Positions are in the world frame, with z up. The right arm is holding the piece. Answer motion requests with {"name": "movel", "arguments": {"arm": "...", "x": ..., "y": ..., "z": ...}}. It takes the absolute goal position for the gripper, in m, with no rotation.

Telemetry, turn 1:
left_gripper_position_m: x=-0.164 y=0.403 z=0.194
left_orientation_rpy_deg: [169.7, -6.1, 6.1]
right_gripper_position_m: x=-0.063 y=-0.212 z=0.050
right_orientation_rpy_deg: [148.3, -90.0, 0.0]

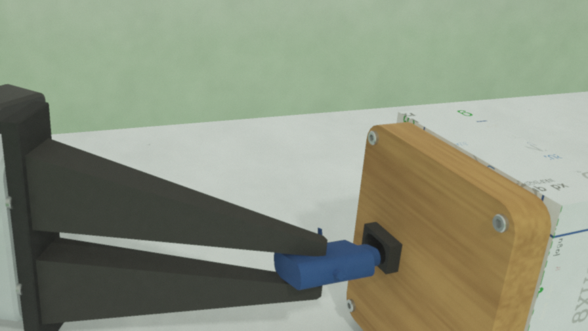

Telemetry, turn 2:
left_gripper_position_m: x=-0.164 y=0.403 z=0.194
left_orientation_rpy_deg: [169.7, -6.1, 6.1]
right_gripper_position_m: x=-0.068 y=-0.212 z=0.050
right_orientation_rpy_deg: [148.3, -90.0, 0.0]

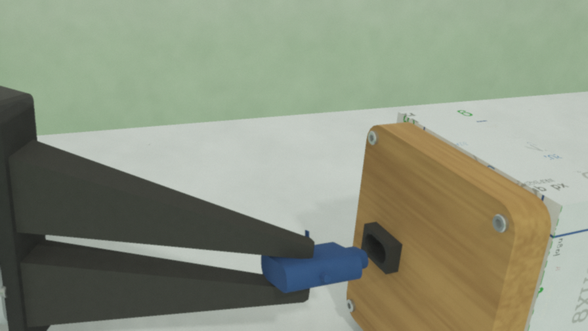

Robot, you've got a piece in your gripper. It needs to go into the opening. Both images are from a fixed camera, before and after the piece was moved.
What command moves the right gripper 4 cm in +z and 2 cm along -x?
{"name": "movel", "arguments": {"arm": "right", "x": -0.088, "y": -0.212, "z": 0.090}}
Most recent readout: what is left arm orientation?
[169.7, -6.1, 6.1]
